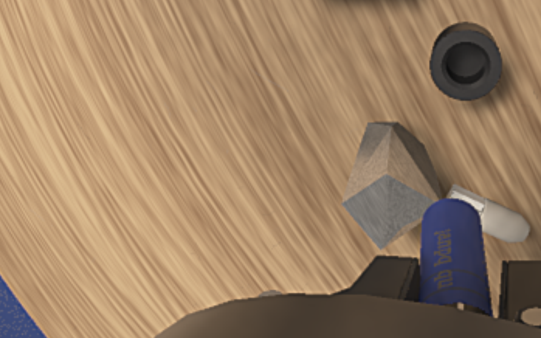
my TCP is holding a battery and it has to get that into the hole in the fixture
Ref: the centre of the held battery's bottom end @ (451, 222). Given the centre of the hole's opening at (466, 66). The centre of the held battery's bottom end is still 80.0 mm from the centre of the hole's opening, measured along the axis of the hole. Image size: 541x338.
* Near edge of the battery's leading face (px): (450, 197)
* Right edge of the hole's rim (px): (486, 65)
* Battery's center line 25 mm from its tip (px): (454, 290)
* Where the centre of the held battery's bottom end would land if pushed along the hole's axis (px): (452, 115)
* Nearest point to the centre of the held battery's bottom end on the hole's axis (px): (472, 148)
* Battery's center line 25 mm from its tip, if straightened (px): (452, 284)

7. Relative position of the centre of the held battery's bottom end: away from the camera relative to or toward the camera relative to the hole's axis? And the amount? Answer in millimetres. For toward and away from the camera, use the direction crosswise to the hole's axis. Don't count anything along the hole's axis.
Away, 19.2 mm

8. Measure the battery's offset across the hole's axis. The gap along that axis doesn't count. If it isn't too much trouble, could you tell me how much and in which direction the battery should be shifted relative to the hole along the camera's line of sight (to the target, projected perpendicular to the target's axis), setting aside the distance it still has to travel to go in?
19.2 mm toward the camera

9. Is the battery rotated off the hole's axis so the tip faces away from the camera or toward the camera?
Toward

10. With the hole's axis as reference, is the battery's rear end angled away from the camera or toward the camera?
Away
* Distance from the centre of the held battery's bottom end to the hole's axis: 20.0 mm
